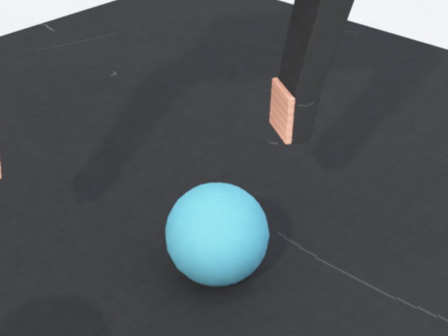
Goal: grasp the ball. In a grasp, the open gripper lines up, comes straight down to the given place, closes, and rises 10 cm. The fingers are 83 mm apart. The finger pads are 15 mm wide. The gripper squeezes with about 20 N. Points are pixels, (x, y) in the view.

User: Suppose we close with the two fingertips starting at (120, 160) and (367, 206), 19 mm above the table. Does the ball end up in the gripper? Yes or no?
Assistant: No
